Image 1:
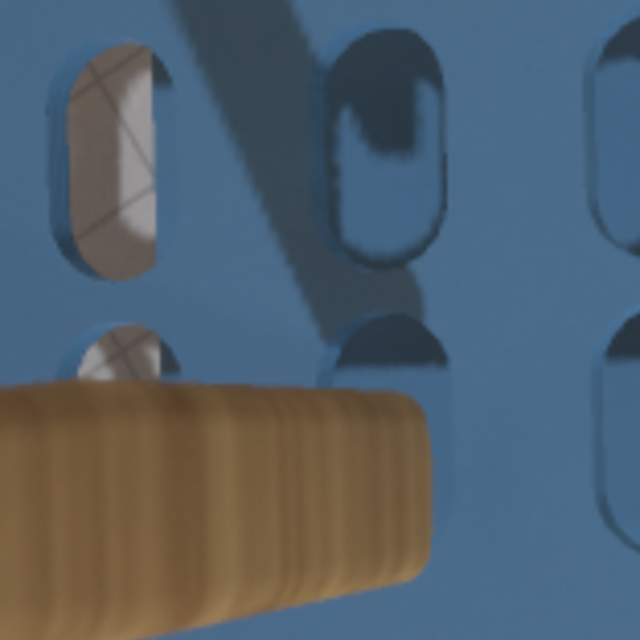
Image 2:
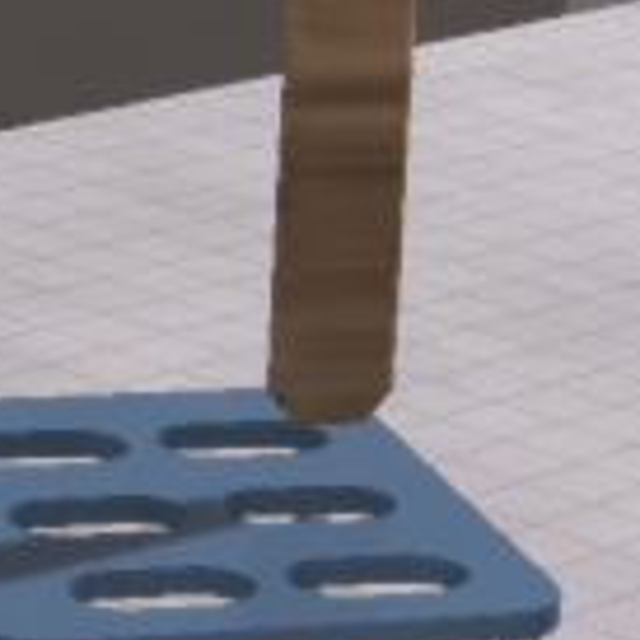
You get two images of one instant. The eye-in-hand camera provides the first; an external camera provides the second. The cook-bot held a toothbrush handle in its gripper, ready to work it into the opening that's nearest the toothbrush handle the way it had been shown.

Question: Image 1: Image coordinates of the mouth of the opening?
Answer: (385, 436)
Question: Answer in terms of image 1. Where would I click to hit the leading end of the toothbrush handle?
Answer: (410, 485)
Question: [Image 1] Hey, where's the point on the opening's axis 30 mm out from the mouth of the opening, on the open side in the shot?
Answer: (225, 442)
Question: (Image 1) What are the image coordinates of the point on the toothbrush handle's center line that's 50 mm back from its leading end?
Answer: (86, 514)
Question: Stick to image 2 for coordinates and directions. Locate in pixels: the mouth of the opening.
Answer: (307, 504)
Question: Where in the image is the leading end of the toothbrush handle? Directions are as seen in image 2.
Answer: (328, 419)
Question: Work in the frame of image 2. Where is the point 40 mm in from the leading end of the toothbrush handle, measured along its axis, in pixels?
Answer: (346, 101)
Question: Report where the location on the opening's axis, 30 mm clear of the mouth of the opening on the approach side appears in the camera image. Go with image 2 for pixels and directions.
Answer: (321, 266)
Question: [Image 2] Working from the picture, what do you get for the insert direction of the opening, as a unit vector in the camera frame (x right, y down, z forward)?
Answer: [-0.10, 0.94, 0.33]
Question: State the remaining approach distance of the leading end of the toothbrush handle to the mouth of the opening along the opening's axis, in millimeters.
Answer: 9 mm
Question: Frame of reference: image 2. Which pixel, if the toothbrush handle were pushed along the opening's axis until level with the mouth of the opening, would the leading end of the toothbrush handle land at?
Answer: (324, 487)
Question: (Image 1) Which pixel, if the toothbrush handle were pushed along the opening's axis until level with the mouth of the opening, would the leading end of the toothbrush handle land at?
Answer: (447, 481)
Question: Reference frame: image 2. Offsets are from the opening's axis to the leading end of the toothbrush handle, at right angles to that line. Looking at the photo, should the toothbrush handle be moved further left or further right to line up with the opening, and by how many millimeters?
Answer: Further left, 2 mm
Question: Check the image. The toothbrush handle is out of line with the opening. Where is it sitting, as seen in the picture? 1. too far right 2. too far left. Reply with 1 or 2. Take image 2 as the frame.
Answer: 1
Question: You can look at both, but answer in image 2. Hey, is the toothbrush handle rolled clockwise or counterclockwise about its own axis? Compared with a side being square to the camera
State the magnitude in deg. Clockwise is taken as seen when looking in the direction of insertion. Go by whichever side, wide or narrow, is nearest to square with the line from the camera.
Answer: counterclockwise, 20 deg
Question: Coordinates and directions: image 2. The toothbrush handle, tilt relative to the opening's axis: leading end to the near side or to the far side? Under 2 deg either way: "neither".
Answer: neither
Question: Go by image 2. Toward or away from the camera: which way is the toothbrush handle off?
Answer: Away from the camera
